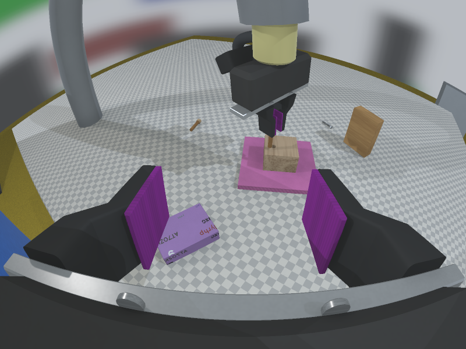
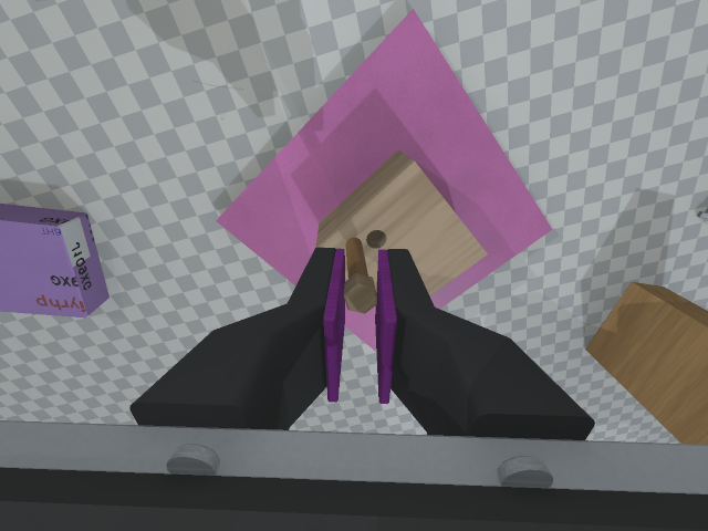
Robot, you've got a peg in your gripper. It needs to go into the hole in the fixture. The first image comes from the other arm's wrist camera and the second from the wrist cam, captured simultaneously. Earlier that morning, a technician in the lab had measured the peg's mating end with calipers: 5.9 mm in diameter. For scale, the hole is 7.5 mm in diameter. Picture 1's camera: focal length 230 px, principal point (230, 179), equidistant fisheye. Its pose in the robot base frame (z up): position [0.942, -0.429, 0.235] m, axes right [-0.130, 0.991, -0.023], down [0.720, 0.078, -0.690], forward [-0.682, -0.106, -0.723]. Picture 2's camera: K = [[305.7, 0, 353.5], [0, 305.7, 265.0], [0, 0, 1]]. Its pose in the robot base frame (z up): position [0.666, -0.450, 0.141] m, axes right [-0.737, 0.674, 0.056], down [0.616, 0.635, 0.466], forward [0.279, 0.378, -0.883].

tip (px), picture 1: (269, 146)
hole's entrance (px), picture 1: (273, 146)
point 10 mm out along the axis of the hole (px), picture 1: (274, 140)
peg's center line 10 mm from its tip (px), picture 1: (270, 140)
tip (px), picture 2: (353, 245)
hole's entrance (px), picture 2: (376, 239)
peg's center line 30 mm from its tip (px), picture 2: (360, 290)
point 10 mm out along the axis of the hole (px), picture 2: (379, 250)
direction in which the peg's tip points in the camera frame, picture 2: [-0.06, -0.47, 0.88]
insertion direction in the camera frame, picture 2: [-0.06, -0.47, 0.88]
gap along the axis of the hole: 4.1 mm
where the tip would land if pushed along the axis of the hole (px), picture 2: (353, 240)
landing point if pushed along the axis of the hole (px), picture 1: (269, 148)
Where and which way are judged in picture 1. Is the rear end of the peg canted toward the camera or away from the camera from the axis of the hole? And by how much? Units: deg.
0°
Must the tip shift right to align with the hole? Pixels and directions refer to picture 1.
yes
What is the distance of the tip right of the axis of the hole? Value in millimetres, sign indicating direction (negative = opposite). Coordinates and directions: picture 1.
-5.1
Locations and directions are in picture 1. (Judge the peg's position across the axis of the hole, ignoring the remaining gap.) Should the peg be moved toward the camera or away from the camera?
away from the camera
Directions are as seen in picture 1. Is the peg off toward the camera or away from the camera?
toward the camera
